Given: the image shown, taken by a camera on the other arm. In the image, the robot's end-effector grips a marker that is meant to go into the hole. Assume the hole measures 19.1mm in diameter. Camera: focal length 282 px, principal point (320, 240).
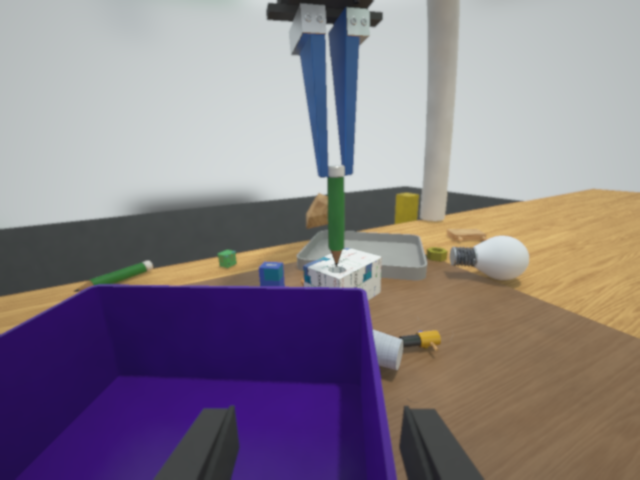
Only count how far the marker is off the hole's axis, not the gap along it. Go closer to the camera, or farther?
Farther.
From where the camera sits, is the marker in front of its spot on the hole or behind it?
in front
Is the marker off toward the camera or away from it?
toward
